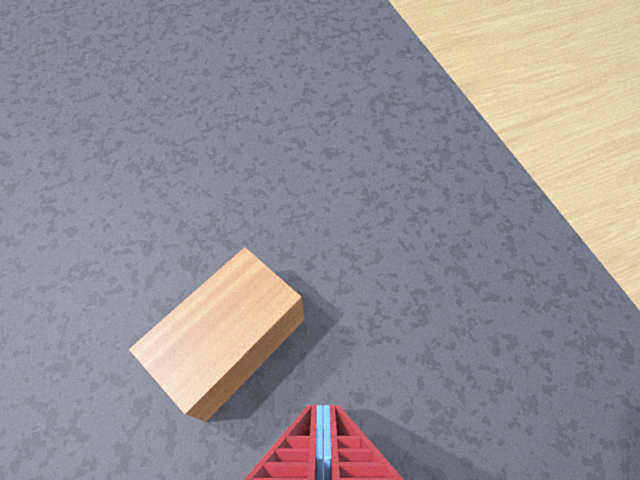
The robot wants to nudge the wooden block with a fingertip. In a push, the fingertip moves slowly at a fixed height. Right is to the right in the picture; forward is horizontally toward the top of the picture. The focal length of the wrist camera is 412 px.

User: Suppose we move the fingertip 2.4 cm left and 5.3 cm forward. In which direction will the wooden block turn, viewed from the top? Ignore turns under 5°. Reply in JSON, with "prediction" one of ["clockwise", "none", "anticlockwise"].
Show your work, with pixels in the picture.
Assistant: The push goes from (323, 431) to (257, 274).
In the picture, it goes mostly up.
The center of mass is at (225, 333).
The push's line passes right of the center of mass.
Pushing up, right of the center of mass, turns it counterclockwise.
Answer: {"prediction": "anticlockwise"}
